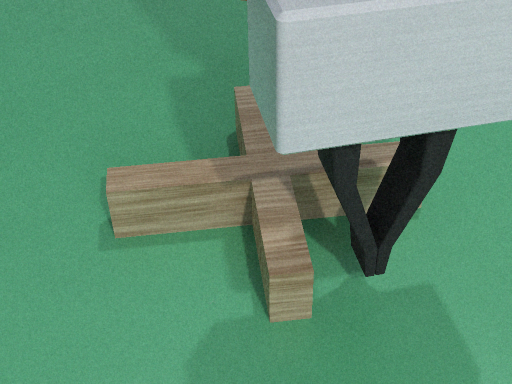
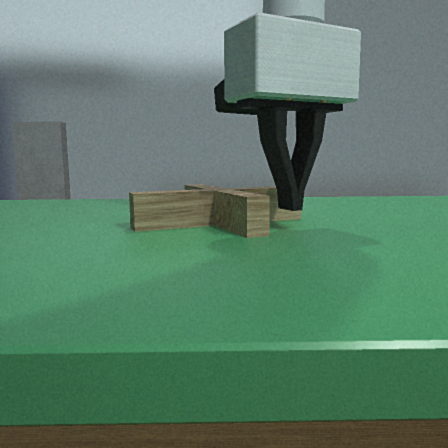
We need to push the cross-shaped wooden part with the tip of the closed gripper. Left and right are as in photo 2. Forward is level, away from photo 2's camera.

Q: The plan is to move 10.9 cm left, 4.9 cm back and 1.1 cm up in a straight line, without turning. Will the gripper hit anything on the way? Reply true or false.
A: true
